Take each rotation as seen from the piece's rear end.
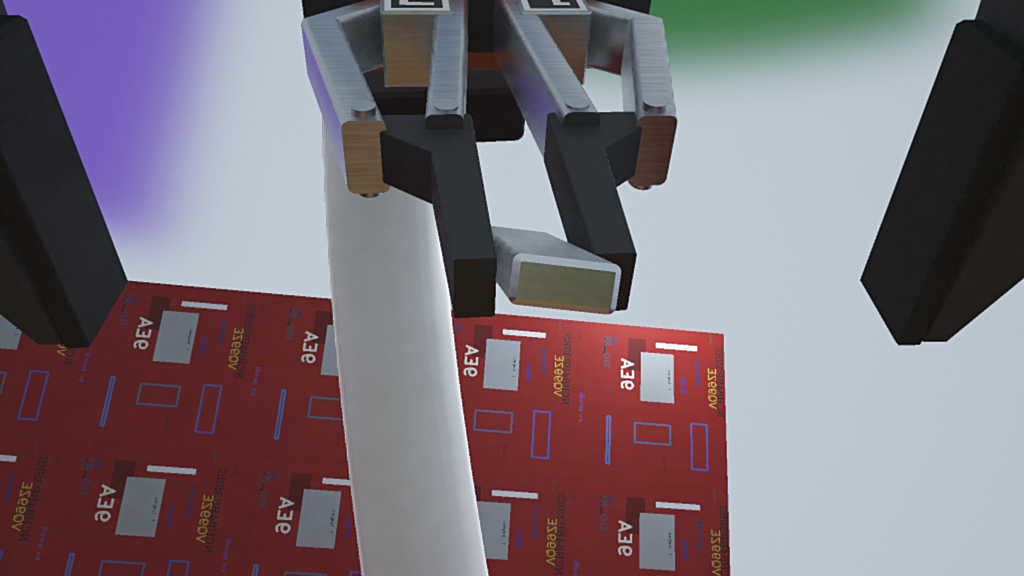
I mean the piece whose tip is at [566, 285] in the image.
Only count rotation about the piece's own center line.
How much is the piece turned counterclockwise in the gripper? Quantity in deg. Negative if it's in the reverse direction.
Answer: 9
